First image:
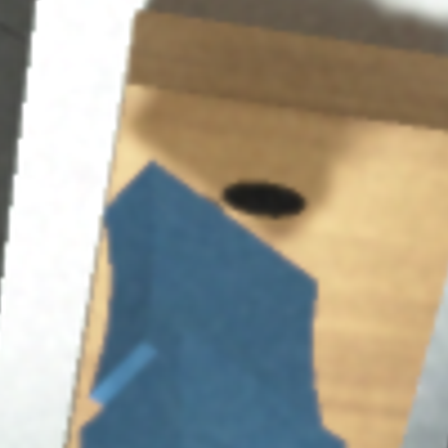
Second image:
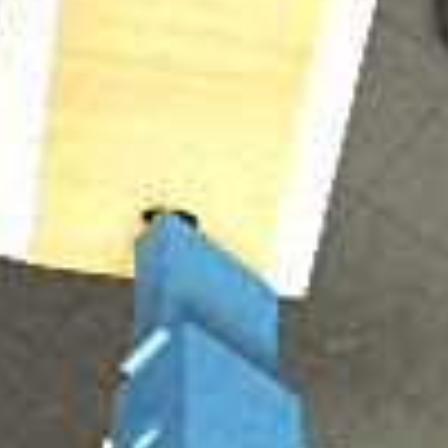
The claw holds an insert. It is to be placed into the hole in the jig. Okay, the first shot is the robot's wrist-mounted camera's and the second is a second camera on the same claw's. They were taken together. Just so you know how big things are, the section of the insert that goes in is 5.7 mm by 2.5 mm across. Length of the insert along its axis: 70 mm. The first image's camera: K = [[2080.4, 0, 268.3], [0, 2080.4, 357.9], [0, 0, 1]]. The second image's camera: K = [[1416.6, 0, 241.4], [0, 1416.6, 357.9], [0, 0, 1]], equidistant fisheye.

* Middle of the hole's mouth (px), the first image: (263, 199)
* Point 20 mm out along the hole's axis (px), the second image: (166, 329)
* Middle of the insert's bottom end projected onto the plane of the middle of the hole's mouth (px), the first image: (212, 188)
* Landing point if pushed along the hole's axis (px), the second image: (206, 227)
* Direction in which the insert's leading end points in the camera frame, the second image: [-0.02, -0.58, 0.82]
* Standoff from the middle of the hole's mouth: 2 mm
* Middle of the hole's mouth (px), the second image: (170, 220)
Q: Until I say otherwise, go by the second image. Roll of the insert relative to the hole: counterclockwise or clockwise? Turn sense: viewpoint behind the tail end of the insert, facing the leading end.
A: Clockwise
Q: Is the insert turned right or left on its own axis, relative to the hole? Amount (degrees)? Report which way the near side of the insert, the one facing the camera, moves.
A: Right, 31°
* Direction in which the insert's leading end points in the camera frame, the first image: [-0.02, -0.58, 0.82]
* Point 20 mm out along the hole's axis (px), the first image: (271, 363)
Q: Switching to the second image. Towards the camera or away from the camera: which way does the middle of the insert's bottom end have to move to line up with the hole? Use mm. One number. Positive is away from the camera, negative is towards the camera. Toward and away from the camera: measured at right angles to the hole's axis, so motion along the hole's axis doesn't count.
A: -1
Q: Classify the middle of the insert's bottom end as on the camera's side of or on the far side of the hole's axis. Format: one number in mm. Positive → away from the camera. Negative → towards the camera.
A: 1
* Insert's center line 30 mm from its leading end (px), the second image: (207, 420)
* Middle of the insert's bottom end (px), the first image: (212, 206)
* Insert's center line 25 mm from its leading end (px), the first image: (213, 422)
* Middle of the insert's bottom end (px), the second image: (206, 239)
